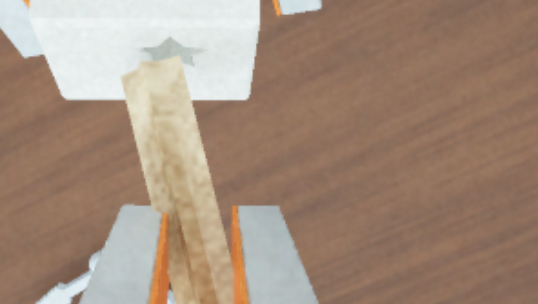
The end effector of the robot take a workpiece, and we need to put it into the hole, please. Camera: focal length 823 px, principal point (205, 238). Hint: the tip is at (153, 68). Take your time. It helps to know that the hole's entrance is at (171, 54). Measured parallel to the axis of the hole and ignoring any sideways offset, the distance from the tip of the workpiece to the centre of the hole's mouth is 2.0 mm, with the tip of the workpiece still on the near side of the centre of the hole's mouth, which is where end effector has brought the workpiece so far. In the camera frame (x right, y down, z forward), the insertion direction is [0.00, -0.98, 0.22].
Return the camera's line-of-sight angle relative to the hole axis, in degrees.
65°
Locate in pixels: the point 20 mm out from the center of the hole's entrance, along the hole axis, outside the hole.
(169, 178)
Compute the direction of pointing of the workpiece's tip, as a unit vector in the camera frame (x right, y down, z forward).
[-0.24, -0.97, 0.09]
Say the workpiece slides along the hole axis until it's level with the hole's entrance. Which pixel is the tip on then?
(153, 56)
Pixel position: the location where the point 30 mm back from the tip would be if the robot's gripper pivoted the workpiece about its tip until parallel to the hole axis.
(149, 257)
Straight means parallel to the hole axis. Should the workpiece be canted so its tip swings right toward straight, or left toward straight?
Right
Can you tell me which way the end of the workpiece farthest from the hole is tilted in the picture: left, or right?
Right
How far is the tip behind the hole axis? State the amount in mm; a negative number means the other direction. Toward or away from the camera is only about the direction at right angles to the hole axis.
1
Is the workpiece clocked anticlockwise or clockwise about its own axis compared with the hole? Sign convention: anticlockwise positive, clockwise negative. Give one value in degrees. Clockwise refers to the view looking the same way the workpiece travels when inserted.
19
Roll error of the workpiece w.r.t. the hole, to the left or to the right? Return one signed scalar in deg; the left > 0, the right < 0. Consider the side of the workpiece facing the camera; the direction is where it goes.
19
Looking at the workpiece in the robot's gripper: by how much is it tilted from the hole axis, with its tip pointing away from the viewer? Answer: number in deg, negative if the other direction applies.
-7
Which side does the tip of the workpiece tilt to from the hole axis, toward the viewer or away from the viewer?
Toward
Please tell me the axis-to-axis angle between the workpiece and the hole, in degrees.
16°
